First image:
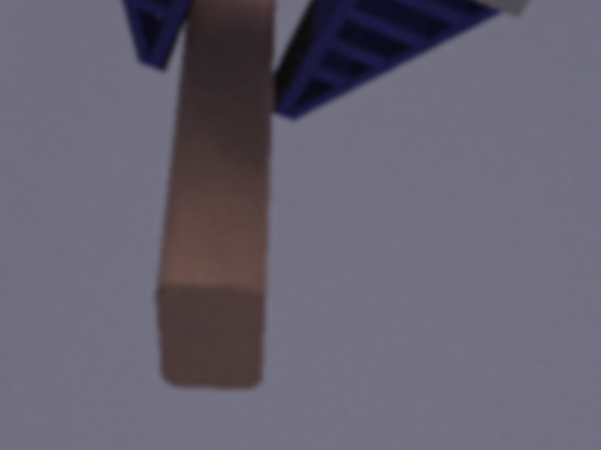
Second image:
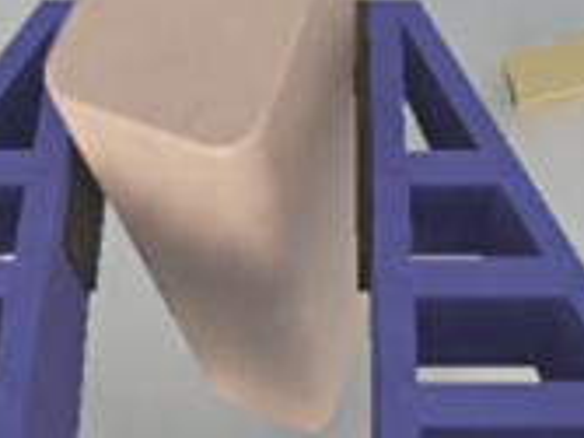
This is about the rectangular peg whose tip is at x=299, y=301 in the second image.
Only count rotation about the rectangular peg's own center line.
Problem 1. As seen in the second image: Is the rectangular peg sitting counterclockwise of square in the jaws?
No
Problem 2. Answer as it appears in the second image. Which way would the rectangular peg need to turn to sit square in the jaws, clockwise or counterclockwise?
Counterclockwise
